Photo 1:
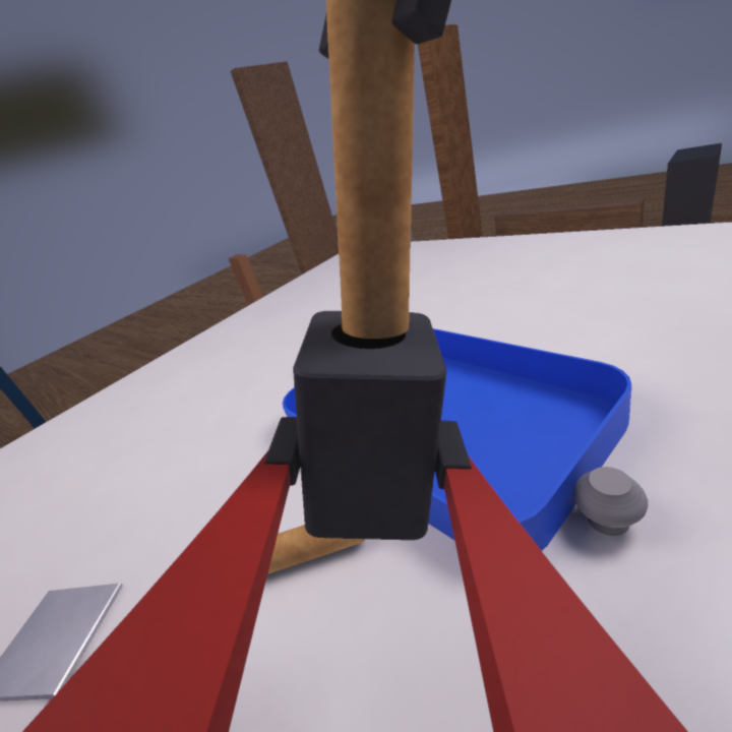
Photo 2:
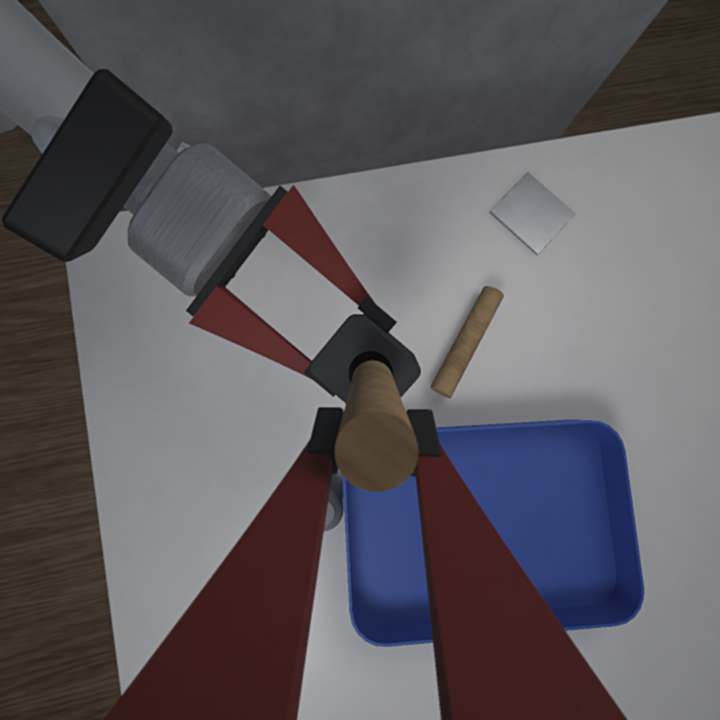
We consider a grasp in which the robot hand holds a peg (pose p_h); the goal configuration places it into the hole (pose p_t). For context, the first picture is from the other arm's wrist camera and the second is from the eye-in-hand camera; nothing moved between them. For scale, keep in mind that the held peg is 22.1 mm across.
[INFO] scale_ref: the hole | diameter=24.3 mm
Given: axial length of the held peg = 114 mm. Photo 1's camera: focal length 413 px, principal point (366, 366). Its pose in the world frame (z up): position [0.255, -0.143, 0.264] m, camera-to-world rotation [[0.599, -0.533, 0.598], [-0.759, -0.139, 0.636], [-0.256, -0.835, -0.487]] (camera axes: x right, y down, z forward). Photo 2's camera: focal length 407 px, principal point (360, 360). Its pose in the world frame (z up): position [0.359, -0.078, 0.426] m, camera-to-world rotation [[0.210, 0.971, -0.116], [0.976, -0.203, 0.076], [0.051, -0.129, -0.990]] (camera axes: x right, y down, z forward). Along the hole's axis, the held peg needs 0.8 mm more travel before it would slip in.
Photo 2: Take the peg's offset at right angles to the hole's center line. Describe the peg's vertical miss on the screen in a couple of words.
Too far down

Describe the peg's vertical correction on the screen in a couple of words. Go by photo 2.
Move it up

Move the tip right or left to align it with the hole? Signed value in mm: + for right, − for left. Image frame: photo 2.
-1.1

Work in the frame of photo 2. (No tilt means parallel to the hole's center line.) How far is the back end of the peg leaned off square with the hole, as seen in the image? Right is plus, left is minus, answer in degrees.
3.8°

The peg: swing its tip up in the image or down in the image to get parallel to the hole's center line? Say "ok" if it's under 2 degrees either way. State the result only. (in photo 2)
ok
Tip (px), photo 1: (375, 326)
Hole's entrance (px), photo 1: (368, 333)
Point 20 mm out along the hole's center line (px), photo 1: (369, 272)
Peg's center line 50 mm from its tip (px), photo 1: (373, 158)
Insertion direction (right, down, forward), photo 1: [-0.02, 0.89, 0.46]
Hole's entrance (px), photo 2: (370, 373)
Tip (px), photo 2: (372, 380)
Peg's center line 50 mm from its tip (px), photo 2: (373, 400)
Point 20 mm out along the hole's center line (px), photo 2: (368, 379)
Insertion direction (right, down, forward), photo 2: [0.09, -0.11, 0.99]
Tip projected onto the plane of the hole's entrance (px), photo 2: (372, 380)
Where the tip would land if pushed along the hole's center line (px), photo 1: (375, 329)

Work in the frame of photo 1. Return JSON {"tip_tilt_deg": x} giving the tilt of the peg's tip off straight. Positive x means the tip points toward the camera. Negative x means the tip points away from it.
{"tip_tilt_deg": 3.1}

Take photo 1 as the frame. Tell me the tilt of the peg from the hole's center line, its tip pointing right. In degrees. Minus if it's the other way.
2.3

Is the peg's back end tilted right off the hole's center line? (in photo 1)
No
